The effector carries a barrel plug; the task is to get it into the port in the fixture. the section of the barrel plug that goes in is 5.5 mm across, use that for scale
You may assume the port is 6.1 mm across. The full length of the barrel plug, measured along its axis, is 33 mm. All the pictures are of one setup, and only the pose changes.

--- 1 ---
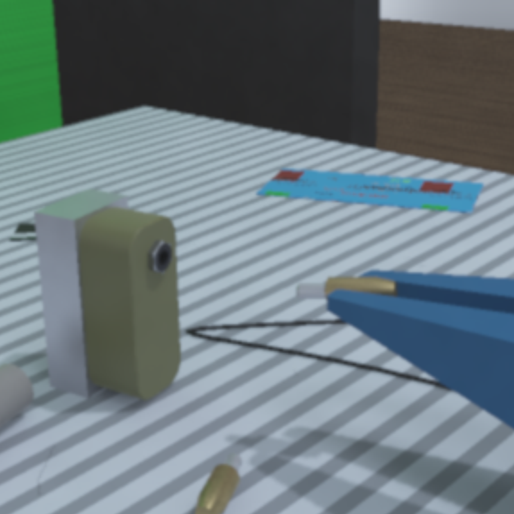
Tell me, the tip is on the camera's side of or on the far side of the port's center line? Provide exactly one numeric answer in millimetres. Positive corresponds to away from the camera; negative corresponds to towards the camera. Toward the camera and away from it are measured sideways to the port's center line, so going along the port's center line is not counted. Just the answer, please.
1
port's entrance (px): (163, 257)
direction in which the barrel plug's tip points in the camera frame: [-0.92, 0.02, 0.38]

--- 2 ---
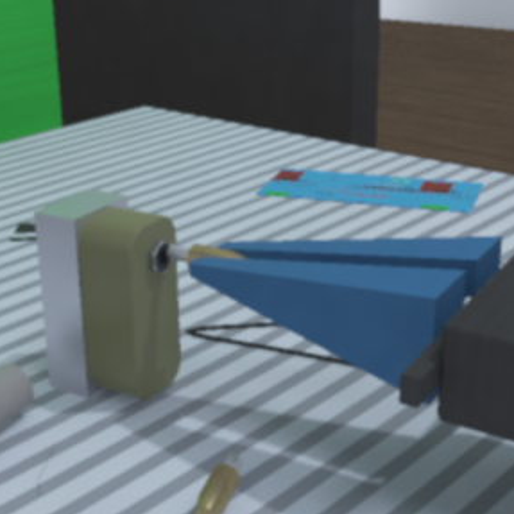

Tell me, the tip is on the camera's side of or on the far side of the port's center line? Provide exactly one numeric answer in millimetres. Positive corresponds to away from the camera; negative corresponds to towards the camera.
2
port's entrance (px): (163, 257)
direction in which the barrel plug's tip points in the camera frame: [-0.81, -0.17, 0.56]

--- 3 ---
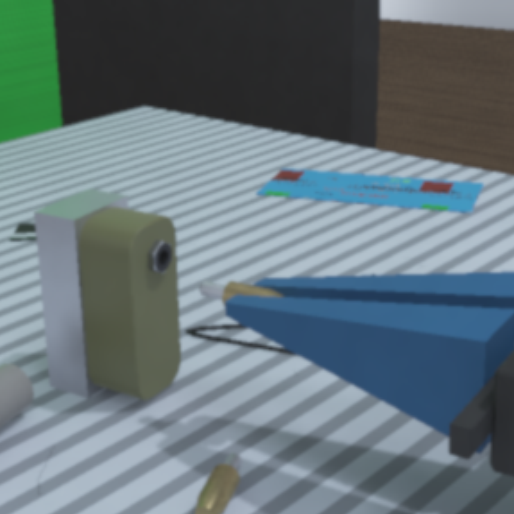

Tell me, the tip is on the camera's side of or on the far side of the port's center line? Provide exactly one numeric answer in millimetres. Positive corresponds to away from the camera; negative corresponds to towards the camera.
-3
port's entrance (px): (163, 257)
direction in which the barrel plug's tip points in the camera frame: [-0.85, -0.18, 0.50]

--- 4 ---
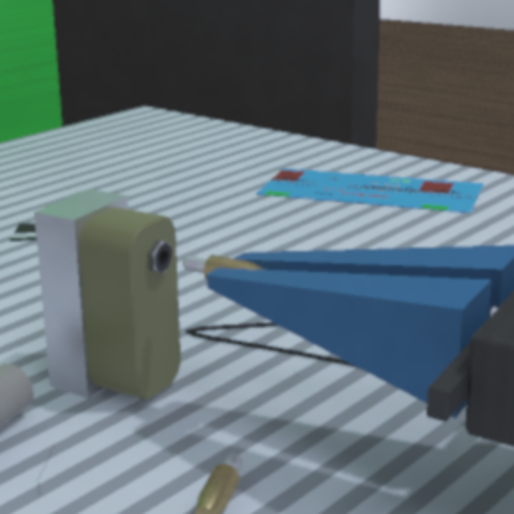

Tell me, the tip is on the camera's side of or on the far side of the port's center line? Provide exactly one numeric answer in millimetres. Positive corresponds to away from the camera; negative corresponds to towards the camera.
0
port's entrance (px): (163, 257)
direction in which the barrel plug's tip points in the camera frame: [-0.83, -0.17, 0.54]

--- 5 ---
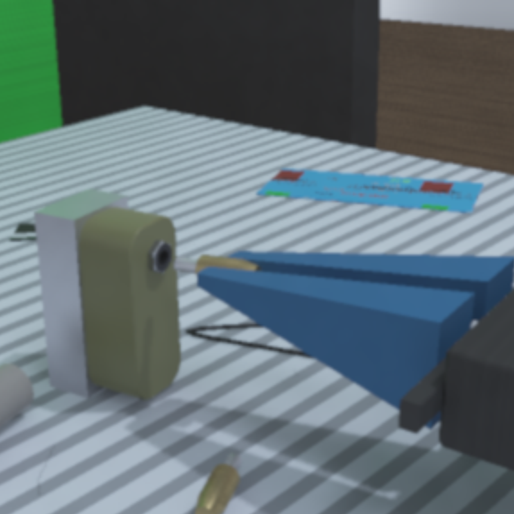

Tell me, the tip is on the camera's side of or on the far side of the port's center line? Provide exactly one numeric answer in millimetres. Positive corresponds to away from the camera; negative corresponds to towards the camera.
0
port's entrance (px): (163, 257)
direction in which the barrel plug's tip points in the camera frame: [-0.86, -0.11, 0.51]

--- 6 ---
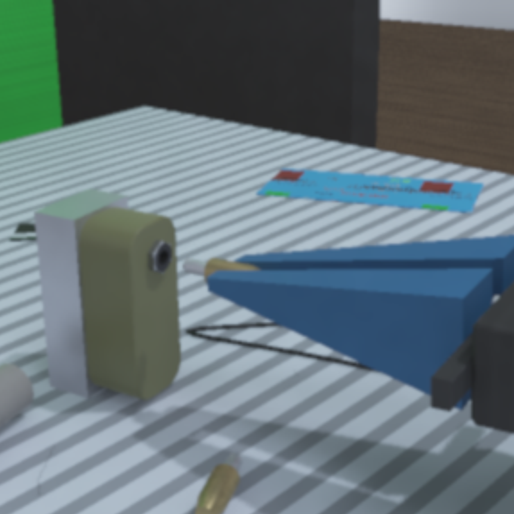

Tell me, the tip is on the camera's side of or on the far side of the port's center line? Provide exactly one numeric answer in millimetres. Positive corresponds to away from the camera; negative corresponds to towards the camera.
-3
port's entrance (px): (163, 257)
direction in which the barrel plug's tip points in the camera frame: [-0.83, -0.17, 0.54]

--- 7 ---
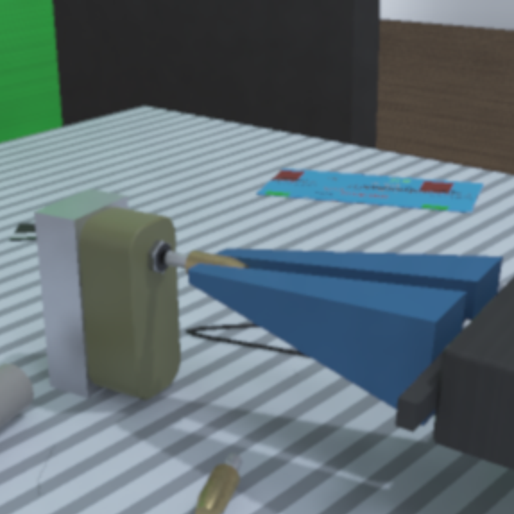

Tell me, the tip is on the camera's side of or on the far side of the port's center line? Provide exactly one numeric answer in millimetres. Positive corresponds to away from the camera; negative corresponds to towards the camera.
0
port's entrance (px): (163, 257)
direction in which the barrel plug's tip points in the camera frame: [-0.83, -0.16, 0.54]

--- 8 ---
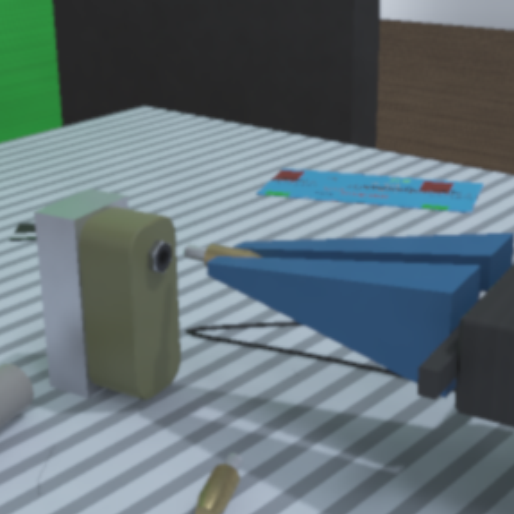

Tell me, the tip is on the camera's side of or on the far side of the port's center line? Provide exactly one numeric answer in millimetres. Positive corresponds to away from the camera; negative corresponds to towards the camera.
10
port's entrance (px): (163, 257)
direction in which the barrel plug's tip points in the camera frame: [-0.83, -0.17, 0.54]
